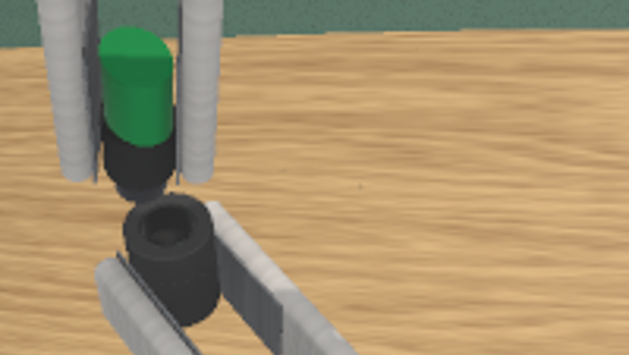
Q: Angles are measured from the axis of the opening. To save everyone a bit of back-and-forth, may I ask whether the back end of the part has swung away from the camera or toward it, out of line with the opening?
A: Toward
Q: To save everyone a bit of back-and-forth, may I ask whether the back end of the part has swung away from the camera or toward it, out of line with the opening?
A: Toward
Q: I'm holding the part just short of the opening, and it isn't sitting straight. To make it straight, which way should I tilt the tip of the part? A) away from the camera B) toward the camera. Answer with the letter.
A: B
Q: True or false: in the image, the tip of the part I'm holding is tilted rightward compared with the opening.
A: False
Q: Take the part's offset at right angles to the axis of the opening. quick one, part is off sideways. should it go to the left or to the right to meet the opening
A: to the right
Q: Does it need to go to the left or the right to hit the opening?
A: right
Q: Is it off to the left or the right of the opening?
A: left
